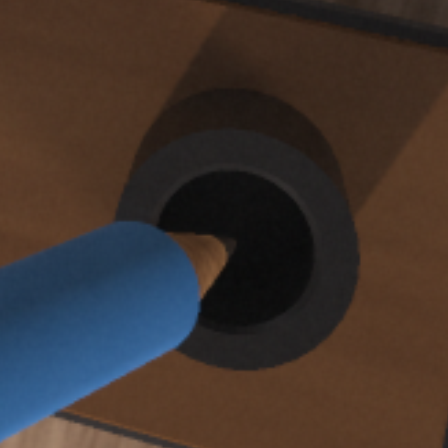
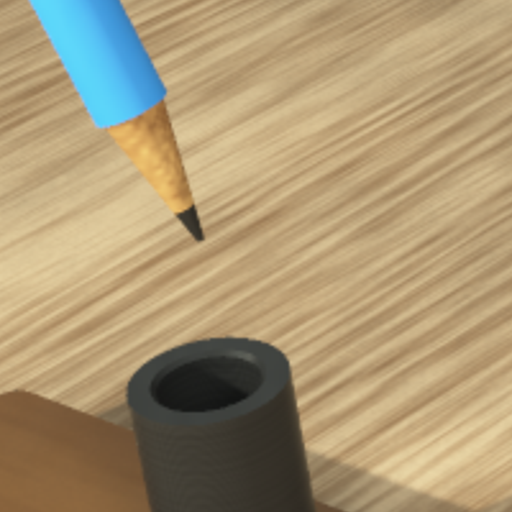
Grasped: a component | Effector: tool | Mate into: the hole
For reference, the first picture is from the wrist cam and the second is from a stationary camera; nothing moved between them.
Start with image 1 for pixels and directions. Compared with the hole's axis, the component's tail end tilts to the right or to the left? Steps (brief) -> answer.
Leading end at [230, 243]
30 mm back along its center line: [61, 322]
If it were straight, that would be at [226, 333]
The difference has a component of 166.6 px to the left
At about 16.43 px/mm, that's 166.6 / 16.43 = 10.1 mm
Its tail end leans asin(10.1 / 30) = 20° that way, so its leading end points to the right
Answer: left

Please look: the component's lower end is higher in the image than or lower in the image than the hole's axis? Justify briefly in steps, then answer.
Leading end at [230, 243], hole at [233, 249]
Gap along the axis ≈ 17.4 mm
Pushed straight in, it lands at [232, 204]
Its miss has a component of 44.6 px toward the top of the picture
Scale that way ≈ 12.33 px/mm
Offset = 44.6 / 12.33 = 3.6 mm
Answer: higher

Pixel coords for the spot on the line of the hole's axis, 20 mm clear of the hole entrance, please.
[231, 299]

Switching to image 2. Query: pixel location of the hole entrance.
[208, 380]

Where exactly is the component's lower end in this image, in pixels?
[200, 240]

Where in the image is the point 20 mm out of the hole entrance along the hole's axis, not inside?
[180, 236]

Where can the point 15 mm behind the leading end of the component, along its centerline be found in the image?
[142, 129]

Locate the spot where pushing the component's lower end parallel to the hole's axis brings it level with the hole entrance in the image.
[224, 364]

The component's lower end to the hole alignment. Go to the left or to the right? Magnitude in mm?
2.2 mm left

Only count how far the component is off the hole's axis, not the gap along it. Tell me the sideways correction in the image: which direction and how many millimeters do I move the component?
Left, 2.2 mm
